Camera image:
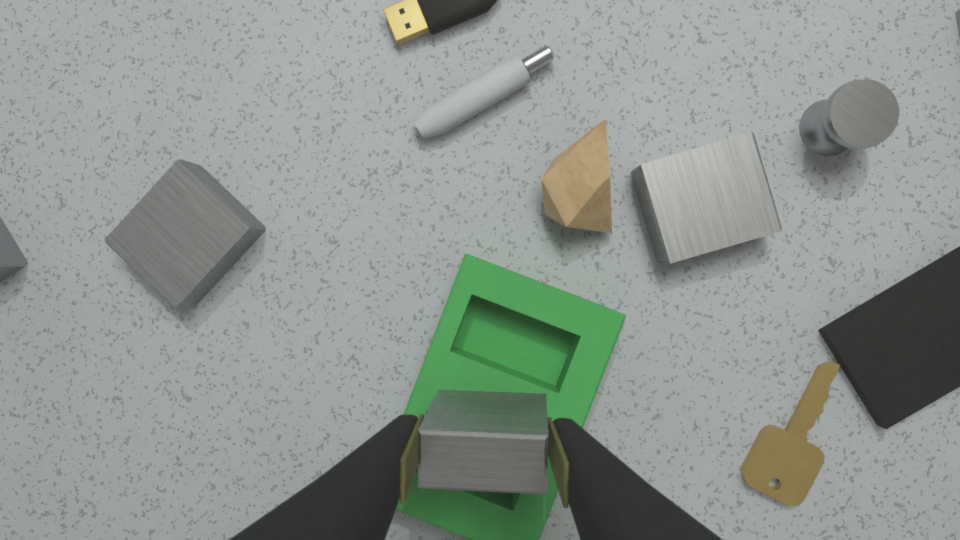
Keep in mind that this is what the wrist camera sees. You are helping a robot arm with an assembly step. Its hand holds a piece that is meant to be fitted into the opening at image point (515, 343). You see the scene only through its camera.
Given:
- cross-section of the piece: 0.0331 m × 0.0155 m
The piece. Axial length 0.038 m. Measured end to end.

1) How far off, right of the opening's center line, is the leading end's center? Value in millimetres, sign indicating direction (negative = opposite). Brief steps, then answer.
Leading end at (491, 415), opening at (515, 343)
Gap along the axis ≈ 7.3 mm
Pushed straight in, it lands at (492, 409)
Its miss has a component of 22.8 px left
Scale that way ≈ 3.13 px/mm
Offset = 22.8 / 3.13 = 7.3 mm
Final answer: -7.3
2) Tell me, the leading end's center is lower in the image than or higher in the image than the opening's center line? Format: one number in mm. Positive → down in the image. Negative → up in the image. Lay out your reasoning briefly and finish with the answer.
Leading end at (491, 415), opening at (515, 343)
Gap along the axis ≈ 7.3 mm
Pushed straight in, it lands at (492, 409)
Its miss has a component of 66.4 px down in the image
Scale that way ≈ 3.13 px/mm
Offset = 66.4 / 3.13 = 21.2 mm
Final answer: +21.2
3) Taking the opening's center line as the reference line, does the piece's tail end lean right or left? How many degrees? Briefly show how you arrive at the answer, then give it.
Leading end at (491, 415)
30 mm back along its center line: (484, 451)
If it were straight, that would be at (489, 441)
The difference has a component of 5.1 px left
At about 3.78 px/mm, that's 5.1 / 3.78 = 1.3 mm
Its tail end leans asin(1.3 / 30) = 2° that way, so its leading end points right
Final answer: 2° left
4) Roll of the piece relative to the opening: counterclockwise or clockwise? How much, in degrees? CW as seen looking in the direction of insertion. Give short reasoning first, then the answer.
Across its leading end, its midline runs from (441, 413) to (542, 417)
Matched to the opening, that would run from (444, 396) to (539, 434)
So it's rolled about 20° counterclockwise
Final answer: 20° counterclockwise
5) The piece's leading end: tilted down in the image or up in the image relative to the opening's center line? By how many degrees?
5° up
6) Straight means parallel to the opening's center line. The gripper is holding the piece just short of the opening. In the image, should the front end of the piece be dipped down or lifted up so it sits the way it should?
down
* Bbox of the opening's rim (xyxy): [449, 293, 581, 393]
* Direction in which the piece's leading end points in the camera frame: [0.09, -0.10, 0.99]
